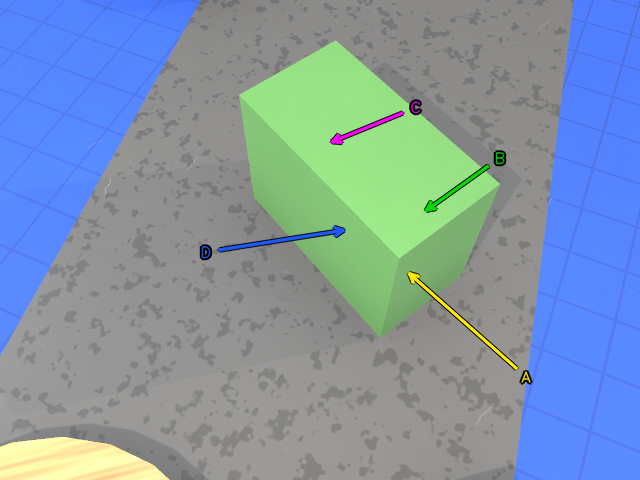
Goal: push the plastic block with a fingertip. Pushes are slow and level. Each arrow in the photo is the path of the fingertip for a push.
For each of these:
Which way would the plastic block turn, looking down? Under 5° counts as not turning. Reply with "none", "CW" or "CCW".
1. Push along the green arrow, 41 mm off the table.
CW
